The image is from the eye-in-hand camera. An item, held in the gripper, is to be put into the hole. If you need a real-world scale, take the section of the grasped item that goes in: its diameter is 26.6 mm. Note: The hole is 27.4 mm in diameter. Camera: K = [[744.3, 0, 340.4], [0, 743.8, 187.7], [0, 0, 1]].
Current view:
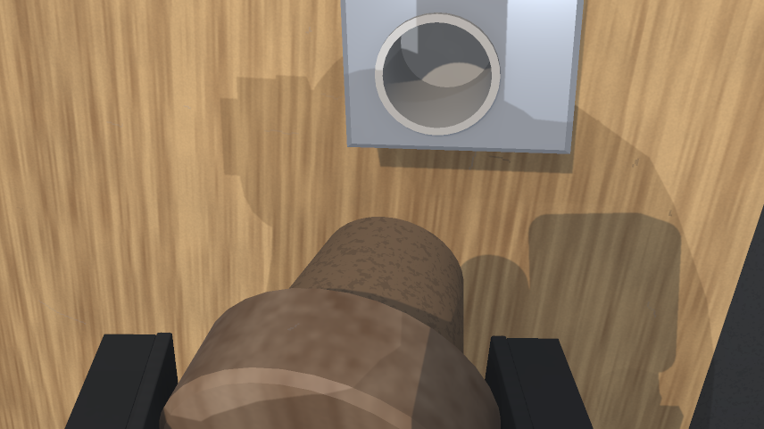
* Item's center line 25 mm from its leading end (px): x=343, y=410
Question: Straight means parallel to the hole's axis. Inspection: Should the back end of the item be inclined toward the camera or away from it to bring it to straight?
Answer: The back end should be inclined 11° toward the camera.
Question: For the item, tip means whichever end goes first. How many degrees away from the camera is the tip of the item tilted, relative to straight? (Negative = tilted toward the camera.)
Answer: -11°
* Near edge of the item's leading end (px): x=406, y=221
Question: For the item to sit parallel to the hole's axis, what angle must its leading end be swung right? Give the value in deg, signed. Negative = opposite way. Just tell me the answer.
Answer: -3
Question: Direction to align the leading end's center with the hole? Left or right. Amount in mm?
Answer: Left, 2.3 mm
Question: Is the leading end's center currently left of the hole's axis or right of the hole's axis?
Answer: Right
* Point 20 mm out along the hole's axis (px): x=428, y=101
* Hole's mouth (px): x=436, y=76
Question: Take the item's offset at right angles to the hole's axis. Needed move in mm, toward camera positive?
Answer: 3.1 mm
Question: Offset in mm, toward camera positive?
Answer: -3.1 mm
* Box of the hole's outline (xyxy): [383, 22, 491, 127]
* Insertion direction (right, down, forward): [0.20, -0.41, 0.89]
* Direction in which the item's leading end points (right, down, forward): [0.28, -0.55, 0.78]
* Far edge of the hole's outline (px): x=422, y=125
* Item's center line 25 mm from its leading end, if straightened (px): x=361, y=386
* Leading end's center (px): x=391, y=275
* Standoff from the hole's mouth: 90.5 mm
